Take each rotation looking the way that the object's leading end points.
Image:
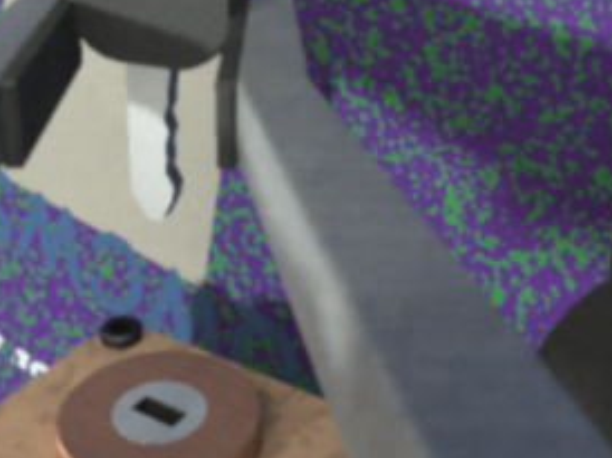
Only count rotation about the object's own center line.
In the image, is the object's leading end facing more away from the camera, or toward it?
away
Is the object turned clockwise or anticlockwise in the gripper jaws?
clockwise
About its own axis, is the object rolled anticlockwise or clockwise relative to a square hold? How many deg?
clockwise, 21.5 degrees
